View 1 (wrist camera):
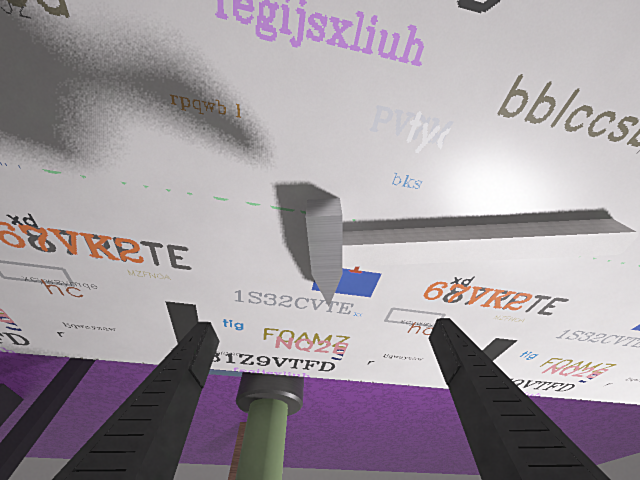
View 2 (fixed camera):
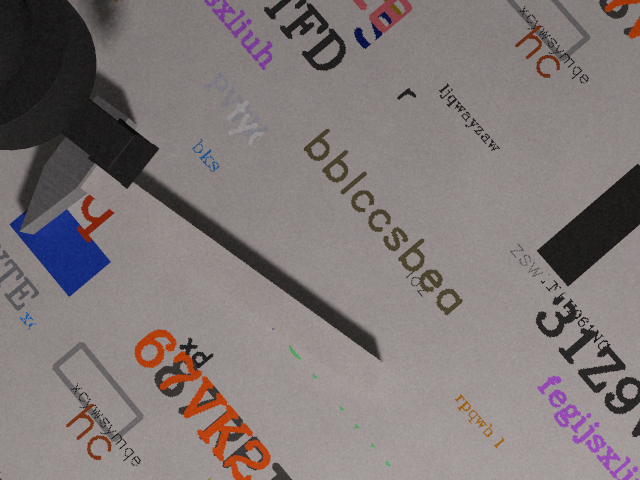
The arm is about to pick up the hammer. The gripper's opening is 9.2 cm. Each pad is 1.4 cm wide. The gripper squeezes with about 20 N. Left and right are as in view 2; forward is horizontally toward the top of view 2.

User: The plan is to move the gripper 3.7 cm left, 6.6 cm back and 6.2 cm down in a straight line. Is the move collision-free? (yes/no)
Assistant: yes
